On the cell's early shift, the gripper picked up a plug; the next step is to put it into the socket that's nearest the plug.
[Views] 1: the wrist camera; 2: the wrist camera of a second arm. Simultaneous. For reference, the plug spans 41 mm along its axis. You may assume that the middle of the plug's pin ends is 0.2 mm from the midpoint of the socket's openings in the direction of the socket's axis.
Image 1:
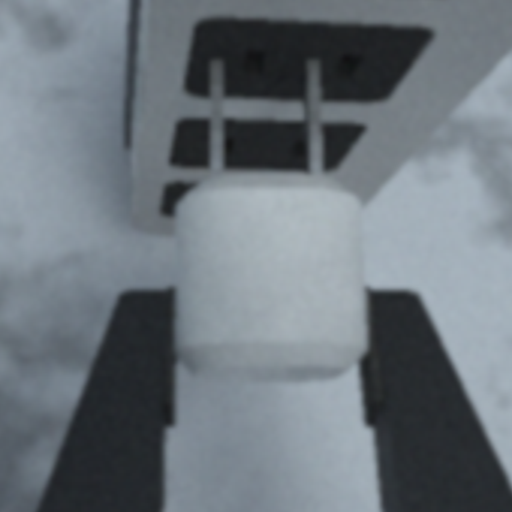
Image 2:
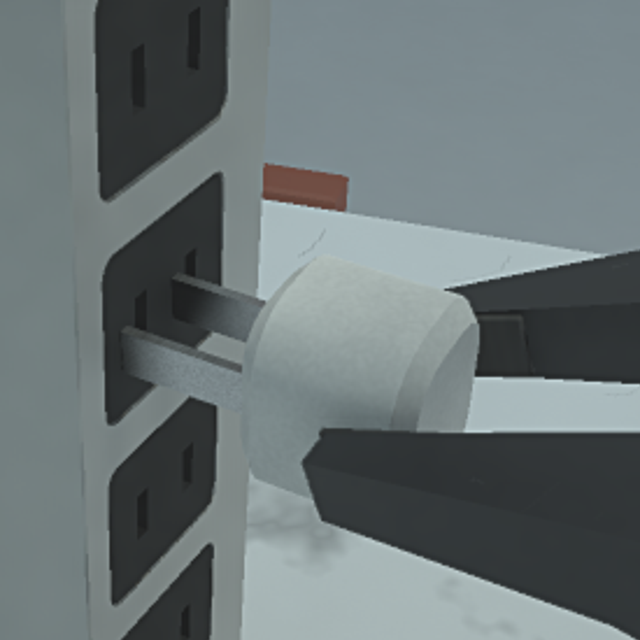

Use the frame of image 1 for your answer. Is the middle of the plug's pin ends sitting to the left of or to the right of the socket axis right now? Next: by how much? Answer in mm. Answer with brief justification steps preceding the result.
Leading end at (263, 68), socket at (300, 65)
Gap along the axis ≈ 0.2 mm
Pushed straight in, it lands at (263, 66)
Its miss has a component of 36.8 px left
Scale that way ≈ 7.46 px/mm
Offset = 36.8 / 7.46 = 4.9 mm
Answer: Left, 4.9 mm
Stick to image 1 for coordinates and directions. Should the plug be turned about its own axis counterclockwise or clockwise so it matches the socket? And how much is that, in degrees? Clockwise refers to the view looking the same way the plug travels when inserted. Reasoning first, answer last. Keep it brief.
Across its leading end, its midline runs from (210, 68) to (316, 68)
Matched to the socket, that would run from (211, 66) to (315, 70)
So it's rolled about 6° counterclockwise
Answer: Clockwise, 6°
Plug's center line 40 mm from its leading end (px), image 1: (268, 366)
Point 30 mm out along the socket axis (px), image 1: (307, 284)
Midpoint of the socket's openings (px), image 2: (166, 298)
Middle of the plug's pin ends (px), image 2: (148, 321)
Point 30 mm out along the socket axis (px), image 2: (376, 363)
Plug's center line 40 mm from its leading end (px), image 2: (436, 418)
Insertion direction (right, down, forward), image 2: [-0.86, -0.34, 0.37]
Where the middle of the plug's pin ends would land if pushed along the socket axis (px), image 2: (146, 320)
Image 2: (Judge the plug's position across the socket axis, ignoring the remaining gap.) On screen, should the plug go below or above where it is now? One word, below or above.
above
